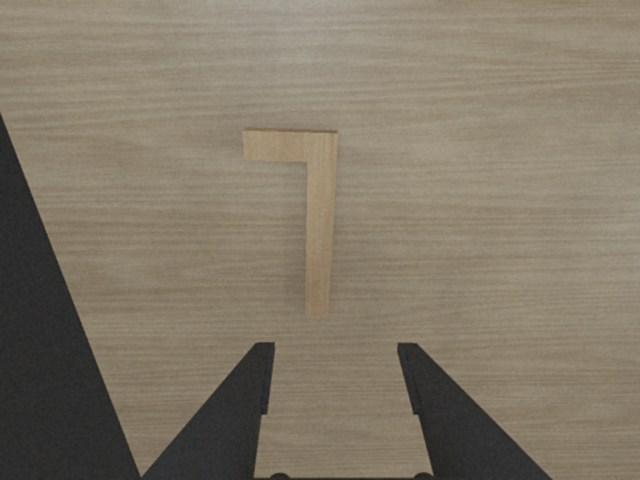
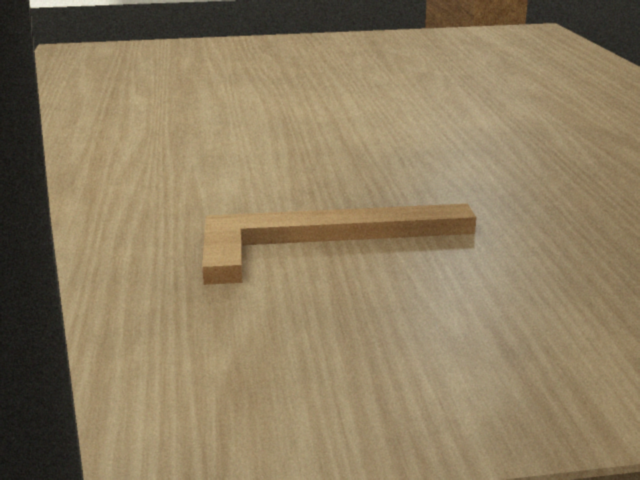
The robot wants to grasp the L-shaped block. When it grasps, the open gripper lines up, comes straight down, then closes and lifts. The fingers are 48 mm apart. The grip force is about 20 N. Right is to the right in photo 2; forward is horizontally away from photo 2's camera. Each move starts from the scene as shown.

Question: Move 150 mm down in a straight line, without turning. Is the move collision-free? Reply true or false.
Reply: true

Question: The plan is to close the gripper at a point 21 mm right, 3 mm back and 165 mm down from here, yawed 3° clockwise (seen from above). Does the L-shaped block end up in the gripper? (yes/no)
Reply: yes

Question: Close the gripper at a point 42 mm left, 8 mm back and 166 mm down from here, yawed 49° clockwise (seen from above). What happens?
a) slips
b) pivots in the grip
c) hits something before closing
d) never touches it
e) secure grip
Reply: a

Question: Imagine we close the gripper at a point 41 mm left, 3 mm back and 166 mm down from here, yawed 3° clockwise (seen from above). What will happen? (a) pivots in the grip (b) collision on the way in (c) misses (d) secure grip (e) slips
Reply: b

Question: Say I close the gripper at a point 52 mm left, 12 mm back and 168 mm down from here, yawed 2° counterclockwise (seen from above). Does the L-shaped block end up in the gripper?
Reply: No
